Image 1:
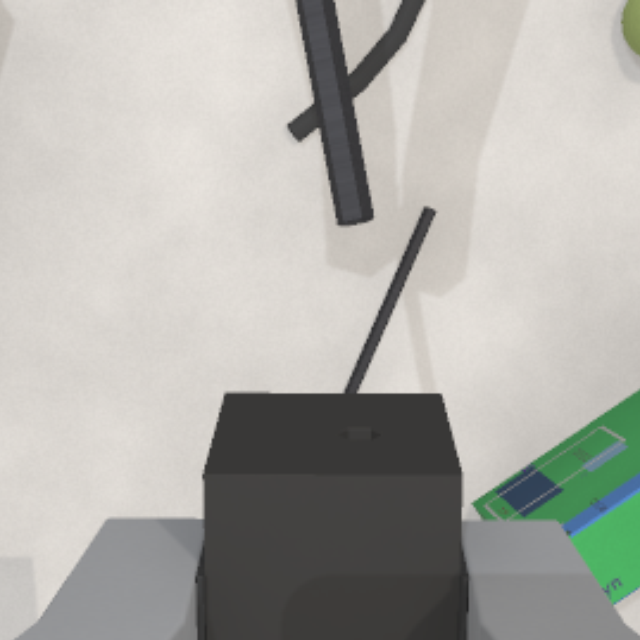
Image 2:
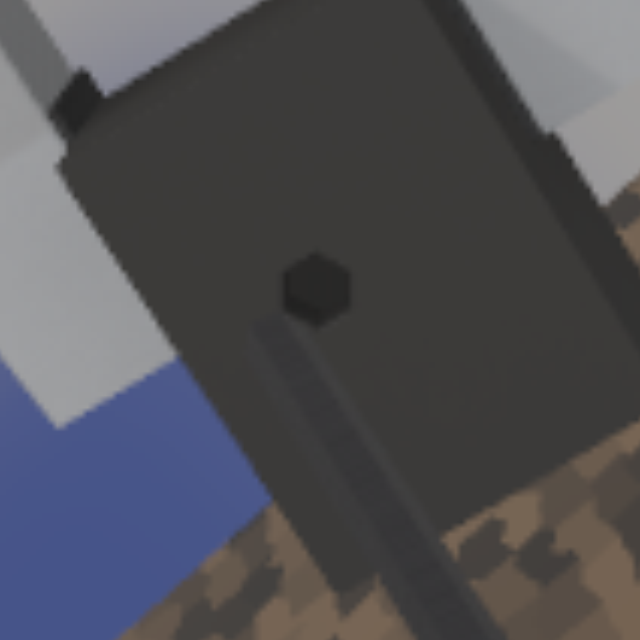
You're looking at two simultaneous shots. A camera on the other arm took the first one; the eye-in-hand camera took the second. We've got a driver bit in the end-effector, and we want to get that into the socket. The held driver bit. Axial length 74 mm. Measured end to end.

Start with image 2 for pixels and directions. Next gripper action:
Tilt the driver bit's rear end 17° left and 6° up in the image, pivoting on its tip. Twist it 10° counterclockwise, as seen from its rear end. Move the driver bit 0.6 mm right and 2.1 mm down in the image. Then guide it straight in.
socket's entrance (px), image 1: (359, 433)
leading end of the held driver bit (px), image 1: (356, 223)
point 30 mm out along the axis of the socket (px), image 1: (363, 104)
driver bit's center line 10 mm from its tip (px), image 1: (335, 109)
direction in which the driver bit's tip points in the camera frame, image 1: [0.19, 0.98, 0.11]
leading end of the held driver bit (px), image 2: (274, 340)
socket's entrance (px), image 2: (317, 292)
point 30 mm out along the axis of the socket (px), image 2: (270, 432)
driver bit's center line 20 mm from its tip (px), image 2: (361, 480)
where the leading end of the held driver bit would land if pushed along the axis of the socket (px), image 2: (305, 254)
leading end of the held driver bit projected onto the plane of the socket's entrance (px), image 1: (354, 439)
